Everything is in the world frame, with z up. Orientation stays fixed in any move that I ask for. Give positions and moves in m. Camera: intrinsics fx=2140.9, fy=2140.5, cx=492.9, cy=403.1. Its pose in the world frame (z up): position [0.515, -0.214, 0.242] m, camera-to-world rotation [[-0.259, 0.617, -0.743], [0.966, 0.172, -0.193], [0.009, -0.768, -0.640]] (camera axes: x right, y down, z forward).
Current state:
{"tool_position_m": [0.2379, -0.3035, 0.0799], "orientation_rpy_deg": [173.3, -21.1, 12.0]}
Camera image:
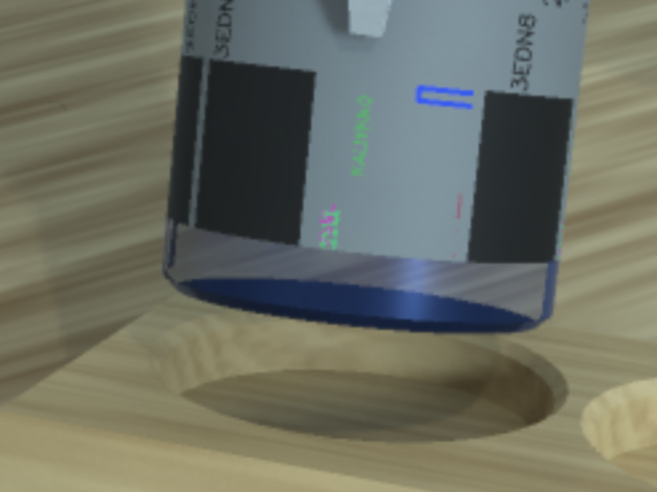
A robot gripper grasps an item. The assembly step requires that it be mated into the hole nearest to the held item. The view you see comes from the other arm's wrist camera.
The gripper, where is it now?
[0.2379, -0.3035, 0.0799]
